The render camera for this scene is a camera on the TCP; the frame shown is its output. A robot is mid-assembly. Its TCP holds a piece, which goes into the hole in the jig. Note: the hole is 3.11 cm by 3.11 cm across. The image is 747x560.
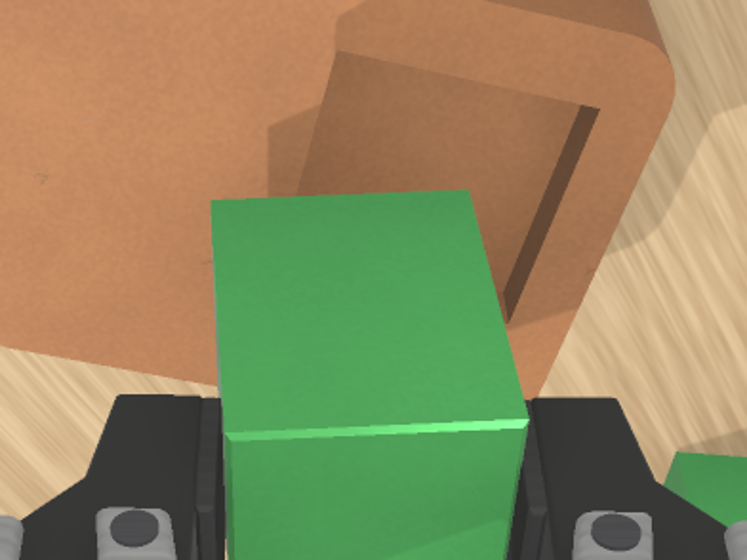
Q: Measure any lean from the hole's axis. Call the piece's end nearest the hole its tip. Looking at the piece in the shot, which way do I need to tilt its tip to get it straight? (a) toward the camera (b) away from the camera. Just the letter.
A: b
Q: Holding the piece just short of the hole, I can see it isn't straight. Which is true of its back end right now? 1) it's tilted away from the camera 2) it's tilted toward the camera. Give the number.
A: 1
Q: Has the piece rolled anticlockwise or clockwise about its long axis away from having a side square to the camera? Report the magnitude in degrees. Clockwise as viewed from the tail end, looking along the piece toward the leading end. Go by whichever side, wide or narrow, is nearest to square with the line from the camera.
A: 8 degrees clockwise
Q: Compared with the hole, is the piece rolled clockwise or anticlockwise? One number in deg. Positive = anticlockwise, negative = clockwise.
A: 13
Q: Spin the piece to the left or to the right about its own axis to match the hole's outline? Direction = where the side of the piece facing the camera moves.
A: right
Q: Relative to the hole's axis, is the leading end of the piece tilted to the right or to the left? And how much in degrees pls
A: 4 degrees left
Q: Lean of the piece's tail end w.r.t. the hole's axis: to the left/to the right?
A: right
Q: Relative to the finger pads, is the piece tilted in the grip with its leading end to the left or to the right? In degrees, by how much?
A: 5 degrees left
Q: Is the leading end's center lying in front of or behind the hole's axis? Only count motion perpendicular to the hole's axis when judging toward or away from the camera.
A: behind
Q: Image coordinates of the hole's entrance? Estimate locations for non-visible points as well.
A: (428, 197)
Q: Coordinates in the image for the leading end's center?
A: (335, 296)
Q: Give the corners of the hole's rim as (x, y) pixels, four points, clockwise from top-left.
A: (336, 50), (600, 108), (508, 324), (272, 277)
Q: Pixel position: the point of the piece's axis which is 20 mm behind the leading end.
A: (352, 406)
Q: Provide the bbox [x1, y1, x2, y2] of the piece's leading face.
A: [215, 191, 462, 391]
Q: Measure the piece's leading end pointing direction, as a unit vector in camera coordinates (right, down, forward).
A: [-0.06, -0.74, 0.67]
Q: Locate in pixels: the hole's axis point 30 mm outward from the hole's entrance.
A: (447, 352)
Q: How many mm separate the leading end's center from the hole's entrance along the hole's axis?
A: 8 mm
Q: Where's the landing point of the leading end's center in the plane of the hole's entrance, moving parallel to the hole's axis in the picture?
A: (334, 259)
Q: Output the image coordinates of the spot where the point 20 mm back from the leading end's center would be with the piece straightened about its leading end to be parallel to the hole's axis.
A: (340, 403)
